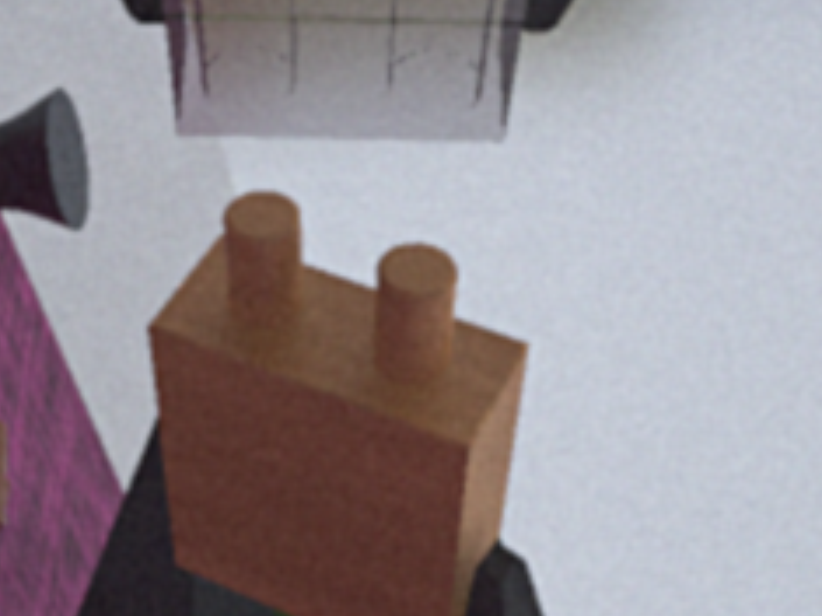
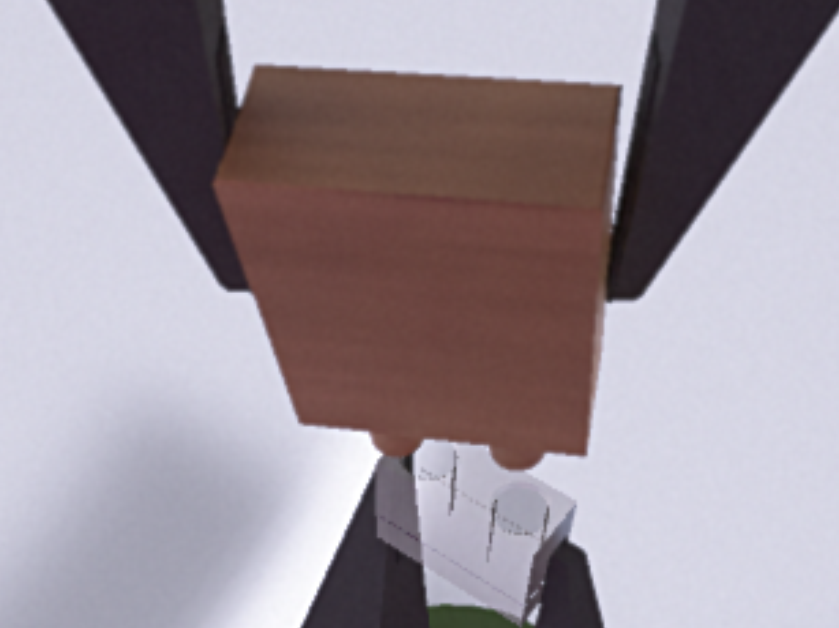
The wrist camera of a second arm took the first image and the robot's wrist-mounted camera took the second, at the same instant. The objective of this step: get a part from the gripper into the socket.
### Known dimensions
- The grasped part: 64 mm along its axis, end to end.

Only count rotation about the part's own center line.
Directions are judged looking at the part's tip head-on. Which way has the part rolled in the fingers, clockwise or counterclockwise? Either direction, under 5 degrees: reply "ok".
Counterclockwise
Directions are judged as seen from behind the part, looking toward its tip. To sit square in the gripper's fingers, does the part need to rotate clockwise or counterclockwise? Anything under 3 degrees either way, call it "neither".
Counterclockwise
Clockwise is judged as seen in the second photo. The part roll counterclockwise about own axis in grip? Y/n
No
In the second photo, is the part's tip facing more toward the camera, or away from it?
Away
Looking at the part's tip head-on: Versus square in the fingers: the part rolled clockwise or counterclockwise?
Counterclockwise
